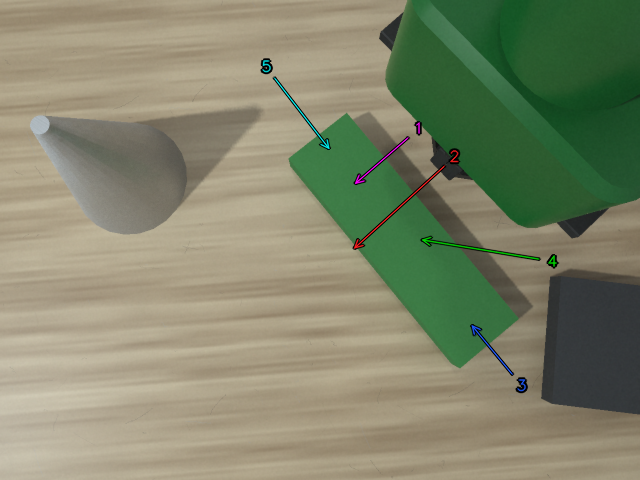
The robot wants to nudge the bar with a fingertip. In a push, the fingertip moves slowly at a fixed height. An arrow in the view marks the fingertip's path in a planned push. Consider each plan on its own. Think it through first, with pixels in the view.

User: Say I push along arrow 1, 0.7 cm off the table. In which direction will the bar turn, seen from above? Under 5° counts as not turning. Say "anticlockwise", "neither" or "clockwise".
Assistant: Center of mass: (399, 238)
Path: (408, 137) to (355, 183)
Looking along the push, its line passes 3.7 cm right of the center of mass.
Pushing on the right turns it counterclockwise.
Answer: anticlockwise

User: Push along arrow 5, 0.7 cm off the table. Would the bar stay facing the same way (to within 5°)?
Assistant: Center of mass: (399, 238)
Path: (274, 78) to (328, 148)
The line of the push goes through the center of mass.
That leaves almost no lever to turn it.
Answer: Yes

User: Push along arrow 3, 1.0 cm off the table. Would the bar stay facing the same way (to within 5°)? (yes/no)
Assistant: Center of mass: (399, 238)
Path: (512, 374) to (472, 326)
The line of the push goes through the center of mass.
That leaves almost no lever to turn it.
Answer: yes
